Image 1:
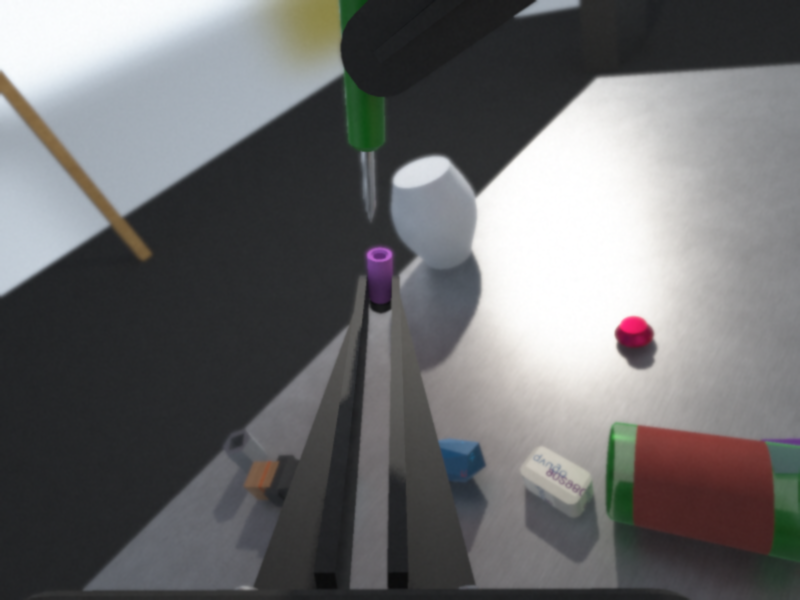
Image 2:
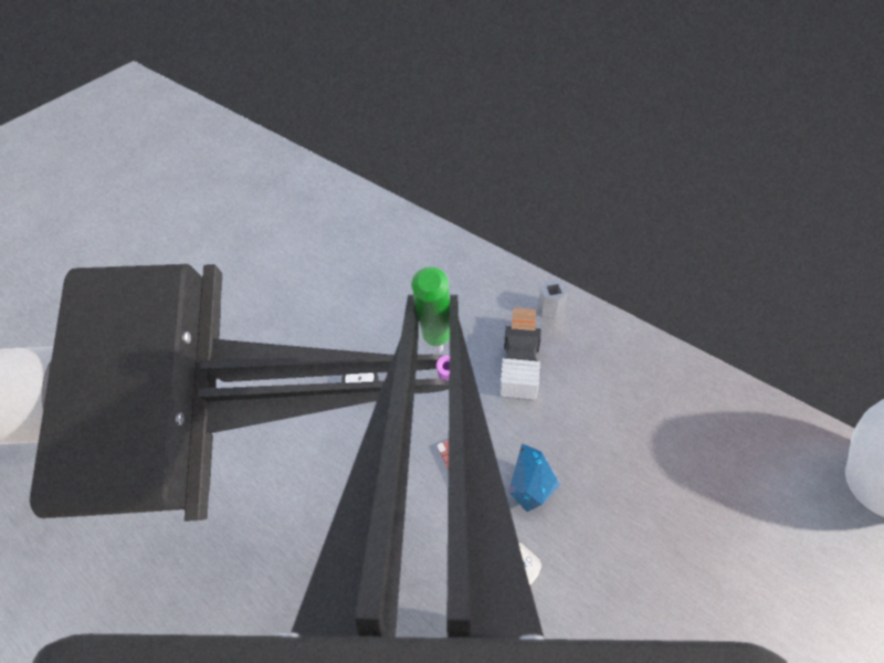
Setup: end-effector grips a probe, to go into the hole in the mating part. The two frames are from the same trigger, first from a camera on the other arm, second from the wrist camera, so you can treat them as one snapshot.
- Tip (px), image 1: (370, 222)
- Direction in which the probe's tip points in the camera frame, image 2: [0.03, 0.30, 0.95]
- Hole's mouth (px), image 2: (446, 365)
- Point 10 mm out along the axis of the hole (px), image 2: (446, 359)
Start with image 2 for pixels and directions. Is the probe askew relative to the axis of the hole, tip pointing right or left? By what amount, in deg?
Right, 1°
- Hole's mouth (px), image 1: (379, 254)
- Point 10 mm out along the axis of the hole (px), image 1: (378, 228)
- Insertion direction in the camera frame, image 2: [0.02, 0.30, 0.96]
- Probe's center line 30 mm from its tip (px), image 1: (366, 127)
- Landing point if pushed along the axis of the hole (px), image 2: (439, 360)
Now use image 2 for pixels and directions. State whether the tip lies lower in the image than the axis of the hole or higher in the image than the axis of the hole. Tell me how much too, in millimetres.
Higher, 2.3 mm
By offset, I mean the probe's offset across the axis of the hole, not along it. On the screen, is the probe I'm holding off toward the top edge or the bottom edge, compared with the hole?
top
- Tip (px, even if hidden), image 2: (438, 351)
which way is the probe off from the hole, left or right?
left
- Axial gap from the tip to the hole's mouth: 14.1 mm
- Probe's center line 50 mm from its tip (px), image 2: (433, 310)
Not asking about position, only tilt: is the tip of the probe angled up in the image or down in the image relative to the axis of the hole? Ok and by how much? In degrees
0°
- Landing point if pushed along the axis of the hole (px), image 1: (372, 259)
